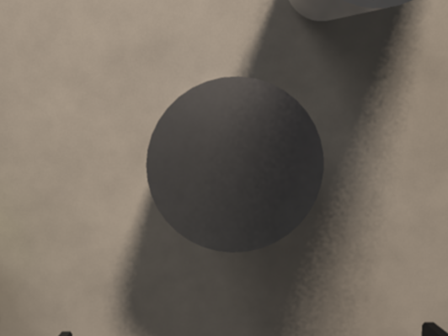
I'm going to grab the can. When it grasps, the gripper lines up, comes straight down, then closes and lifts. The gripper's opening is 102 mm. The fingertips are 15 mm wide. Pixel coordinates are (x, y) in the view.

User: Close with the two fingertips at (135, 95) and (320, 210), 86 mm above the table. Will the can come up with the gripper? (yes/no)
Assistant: yes
